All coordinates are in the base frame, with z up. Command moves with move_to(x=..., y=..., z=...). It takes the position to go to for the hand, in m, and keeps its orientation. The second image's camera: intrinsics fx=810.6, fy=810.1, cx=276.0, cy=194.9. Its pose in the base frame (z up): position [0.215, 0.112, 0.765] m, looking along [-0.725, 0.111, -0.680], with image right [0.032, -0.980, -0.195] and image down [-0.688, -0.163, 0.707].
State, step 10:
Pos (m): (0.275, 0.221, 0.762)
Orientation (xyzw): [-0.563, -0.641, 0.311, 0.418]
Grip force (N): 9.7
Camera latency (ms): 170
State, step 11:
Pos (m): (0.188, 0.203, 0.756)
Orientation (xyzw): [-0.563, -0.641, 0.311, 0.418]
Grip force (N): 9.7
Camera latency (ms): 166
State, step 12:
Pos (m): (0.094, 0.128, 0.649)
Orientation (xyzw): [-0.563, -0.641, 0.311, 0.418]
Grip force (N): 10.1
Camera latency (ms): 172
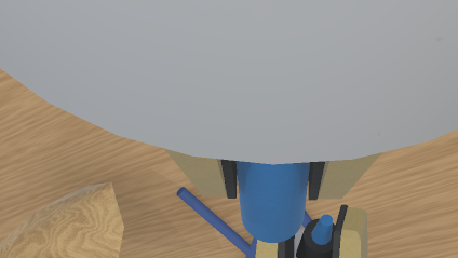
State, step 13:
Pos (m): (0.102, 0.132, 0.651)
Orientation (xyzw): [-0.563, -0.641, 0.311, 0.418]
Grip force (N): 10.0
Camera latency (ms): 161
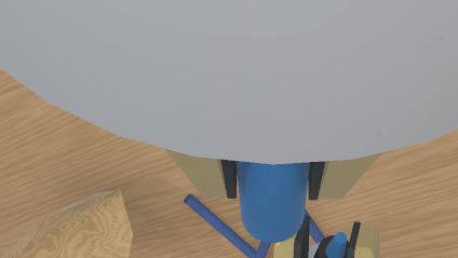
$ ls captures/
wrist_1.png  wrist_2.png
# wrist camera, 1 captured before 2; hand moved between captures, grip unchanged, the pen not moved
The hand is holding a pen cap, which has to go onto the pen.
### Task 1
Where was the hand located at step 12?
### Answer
(0.094, 0.128, 0.649)
